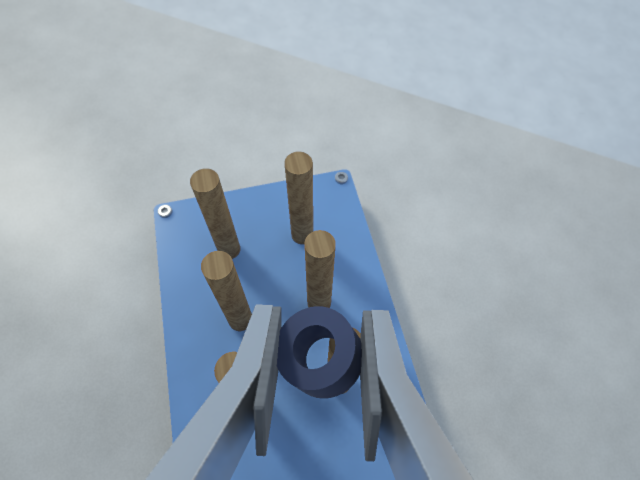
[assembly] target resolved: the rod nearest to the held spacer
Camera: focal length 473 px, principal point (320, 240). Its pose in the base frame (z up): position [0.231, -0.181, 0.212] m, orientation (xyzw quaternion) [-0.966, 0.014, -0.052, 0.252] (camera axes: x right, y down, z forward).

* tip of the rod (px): (346, 342)
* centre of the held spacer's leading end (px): (326, 358)
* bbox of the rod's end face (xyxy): [329, 326, 363, 360]
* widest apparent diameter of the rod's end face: 35 px
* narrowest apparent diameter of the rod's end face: 34 px
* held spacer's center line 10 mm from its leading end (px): (315, 348)
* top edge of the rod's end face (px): (346, 326)
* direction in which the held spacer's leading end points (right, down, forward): [0.28, 0.47, 0.84]
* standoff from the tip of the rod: 5 mm
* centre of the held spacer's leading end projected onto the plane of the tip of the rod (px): (325, 361)
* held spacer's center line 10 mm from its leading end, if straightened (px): (326, 348)
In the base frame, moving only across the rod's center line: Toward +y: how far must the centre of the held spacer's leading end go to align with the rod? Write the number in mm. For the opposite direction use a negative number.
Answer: 5
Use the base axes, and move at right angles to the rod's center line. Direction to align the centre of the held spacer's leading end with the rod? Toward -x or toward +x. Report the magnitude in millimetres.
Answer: +x, 7 mm
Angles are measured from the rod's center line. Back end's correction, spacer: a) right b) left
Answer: a
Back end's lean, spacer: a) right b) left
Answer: b
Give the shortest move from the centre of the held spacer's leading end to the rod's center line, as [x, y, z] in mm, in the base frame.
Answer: [6.5, 5.4, 0.7]
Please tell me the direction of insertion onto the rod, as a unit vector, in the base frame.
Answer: [0.09, 0.02, -1.00]
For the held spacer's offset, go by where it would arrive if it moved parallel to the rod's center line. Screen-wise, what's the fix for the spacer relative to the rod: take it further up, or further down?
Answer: Take it further up on the screen.
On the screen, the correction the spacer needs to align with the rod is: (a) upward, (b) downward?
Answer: (a) upward
